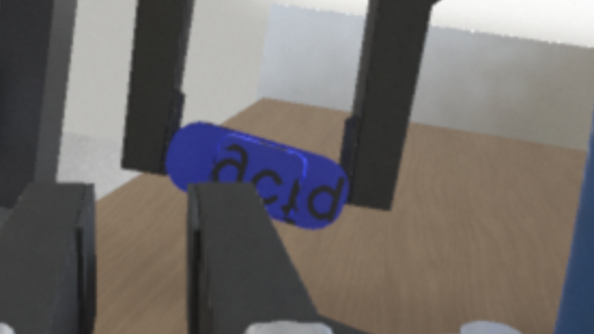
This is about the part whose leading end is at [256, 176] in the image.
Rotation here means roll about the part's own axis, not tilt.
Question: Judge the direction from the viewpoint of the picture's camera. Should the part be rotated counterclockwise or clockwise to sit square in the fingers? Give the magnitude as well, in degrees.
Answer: 8° counterclockwise
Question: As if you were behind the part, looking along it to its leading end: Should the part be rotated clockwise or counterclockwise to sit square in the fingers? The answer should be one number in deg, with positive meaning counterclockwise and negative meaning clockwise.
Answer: -8
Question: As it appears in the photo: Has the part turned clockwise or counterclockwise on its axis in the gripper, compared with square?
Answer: Clockwise
